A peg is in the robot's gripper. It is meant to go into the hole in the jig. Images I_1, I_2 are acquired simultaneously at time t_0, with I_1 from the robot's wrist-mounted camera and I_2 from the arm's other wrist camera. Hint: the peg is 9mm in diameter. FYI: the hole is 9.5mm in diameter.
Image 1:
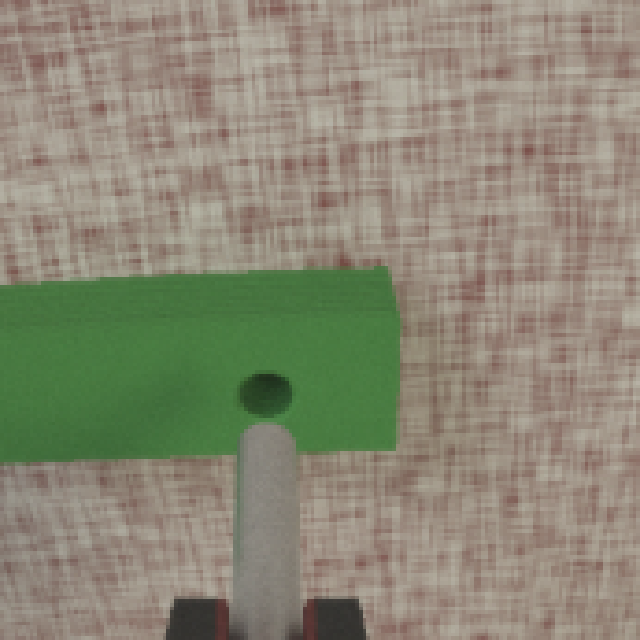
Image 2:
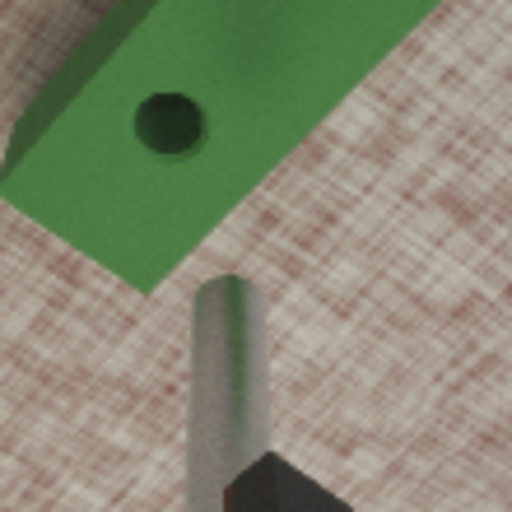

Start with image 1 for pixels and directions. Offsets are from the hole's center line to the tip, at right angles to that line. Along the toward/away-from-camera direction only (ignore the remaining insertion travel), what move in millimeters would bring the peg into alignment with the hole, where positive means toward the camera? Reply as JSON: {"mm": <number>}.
{"mm": -11.2}

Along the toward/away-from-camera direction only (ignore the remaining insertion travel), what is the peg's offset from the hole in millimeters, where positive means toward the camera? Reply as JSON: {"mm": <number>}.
{"mm": 11.2}

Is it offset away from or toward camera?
Toward
